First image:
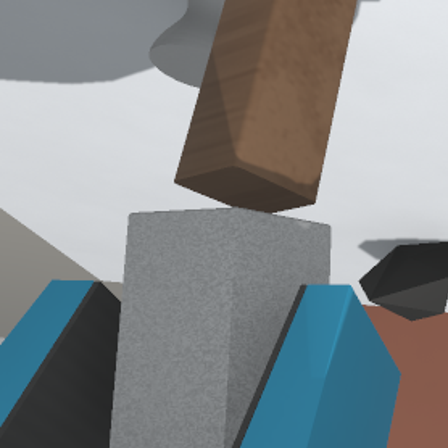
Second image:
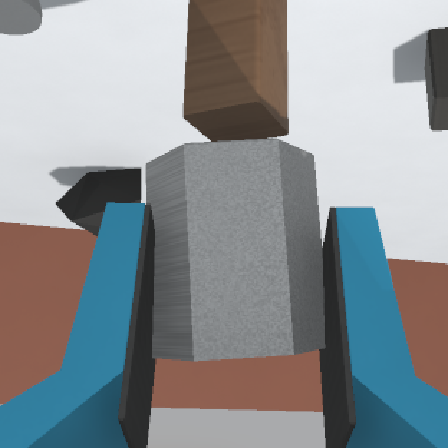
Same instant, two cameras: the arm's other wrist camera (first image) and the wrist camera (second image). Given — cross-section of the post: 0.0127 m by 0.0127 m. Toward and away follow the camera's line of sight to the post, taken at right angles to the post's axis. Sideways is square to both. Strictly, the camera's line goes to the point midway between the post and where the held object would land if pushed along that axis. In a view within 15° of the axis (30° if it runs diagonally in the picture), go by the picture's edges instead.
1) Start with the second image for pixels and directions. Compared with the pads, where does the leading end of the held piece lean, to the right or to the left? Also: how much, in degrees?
Left, 4°

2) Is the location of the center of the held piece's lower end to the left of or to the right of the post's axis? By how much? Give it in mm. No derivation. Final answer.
Left, 0.9 mm

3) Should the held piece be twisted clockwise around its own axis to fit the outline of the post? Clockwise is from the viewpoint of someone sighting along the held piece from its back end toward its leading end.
Yes

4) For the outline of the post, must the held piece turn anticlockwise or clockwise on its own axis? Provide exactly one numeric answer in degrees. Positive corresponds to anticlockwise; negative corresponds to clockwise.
-35

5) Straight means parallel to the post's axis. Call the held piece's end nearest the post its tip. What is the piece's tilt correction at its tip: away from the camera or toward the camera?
The tip needs 9° away from the camera.

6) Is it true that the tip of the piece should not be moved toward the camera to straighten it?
Yes

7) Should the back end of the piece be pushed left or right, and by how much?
Left, 5°

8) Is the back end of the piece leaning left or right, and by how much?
Right, 5°

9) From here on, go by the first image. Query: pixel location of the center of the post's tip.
[246, 192]

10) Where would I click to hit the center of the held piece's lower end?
[235, 229]

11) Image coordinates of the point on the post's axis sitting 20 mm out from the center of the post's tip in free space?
[211, 335]

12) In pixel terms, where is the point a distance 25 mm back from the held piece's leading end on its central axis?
[224, 418]

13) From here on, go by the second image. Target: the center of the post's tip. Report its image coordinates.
[236, 125]

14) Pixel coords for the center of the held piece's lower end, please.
[230, 158]

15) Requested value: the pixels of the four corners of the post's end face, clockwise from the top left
[180, 115], [259, 100], [290, 134], [217, 146]

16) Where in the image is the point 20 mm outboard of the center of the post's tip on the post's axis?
[234, 252]

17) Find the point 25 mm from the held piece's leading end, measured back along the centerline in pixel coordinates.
[240, 325]

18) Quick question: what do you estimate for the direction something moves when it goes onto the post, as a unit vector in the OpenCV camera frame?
[0.02, -0.94, 0.35]

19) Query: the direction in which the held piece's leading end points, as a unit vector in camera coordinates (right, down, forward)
[-0.06, -0.98, 0.19]

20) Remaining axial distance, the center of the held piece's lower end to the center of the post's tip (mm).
5.0 mm

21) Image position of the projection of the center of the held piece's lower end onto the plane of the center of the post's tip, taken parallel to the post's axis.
[230, 128]

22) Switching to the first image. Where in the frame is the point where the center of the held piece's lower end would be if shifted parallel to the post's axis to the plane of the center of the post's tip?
[243, 195]
